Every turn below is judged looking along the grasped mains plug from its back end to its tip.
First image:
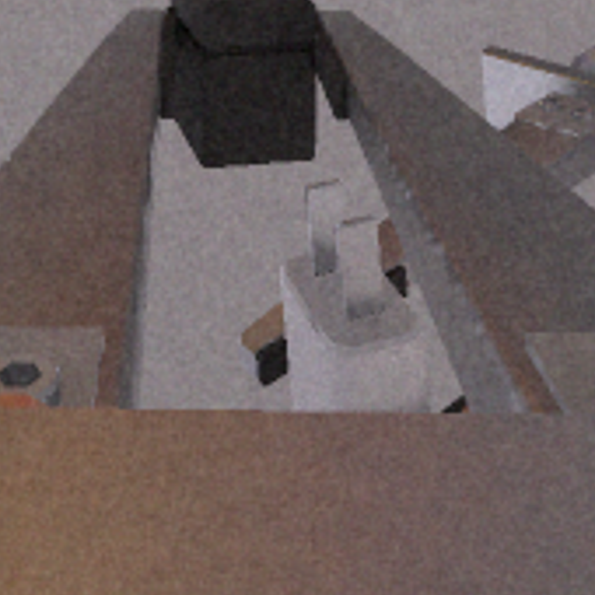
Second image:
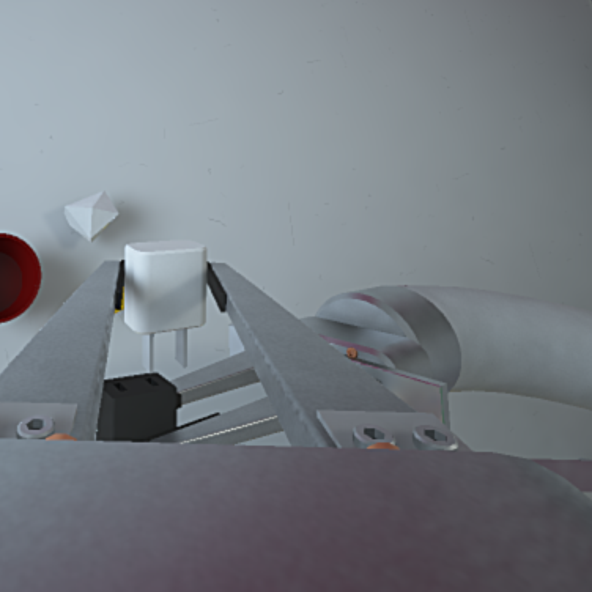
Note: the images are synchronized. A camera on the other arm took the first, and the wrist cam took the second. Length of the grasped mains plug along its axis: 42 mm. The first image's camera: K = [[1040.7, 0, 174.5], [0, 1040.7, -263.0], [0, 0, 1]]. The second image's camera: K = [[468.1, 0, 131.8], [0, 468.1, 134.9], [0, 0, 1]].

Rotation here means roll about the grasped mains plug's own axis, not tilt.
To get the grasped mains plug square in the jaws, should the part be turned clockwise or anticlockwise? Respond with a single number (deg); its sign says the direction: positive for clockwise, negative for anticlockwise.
22
